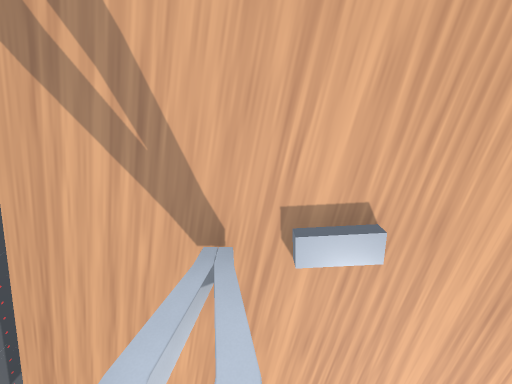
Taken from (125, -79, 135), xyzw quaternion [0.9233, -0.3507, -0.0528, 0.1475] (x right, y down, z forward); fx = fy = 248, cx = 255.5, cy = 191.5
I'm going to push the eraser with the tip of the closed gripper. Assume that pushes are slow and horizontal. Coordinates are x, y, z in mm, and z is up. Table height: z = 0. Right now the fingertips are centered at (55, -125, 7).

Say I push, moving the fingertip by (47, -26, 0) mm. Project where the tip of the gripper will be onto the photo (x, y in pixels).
(308, 238)

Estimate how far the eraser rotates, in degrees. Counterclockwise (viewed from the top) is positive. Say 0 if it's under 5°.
-8

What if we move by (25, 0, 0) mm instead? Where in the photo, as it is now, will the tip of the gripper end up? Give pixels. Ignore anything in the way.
(249, 230)

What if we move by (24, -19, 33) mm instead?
(274, 291)

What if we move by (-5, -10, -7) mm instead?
(225, 265)

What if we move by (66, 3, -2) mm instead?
(301, 179)
